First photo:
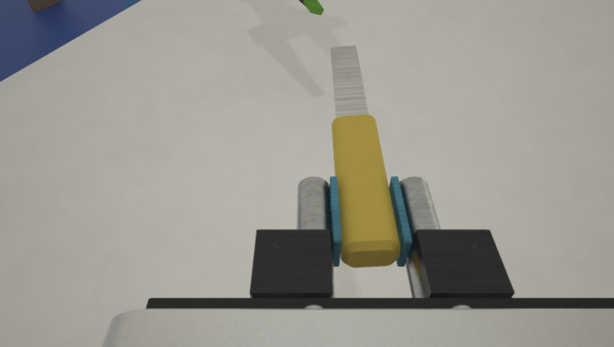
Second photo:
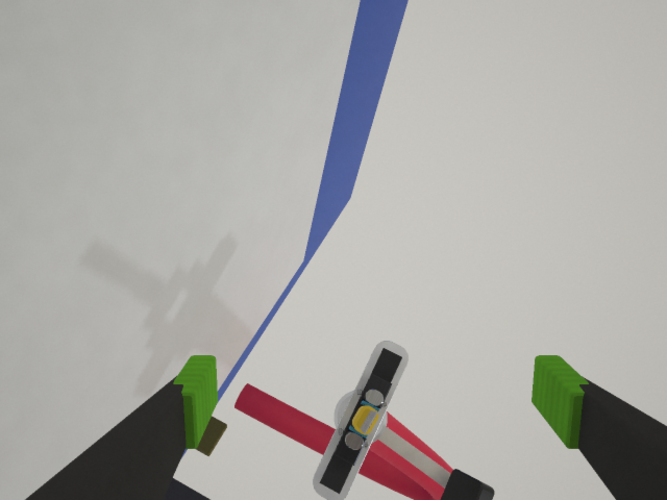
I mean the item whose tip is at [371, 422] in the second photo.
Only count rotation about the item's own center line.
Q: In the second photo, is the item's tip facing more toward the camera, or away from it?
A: Toward

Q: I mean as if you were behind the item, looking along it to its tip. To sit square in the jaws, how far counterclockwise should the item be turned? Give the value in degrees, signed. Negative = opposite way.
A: -6

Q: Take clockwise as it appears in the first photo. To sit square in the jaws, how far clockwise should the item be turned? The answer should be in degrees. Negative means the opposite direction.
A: 6
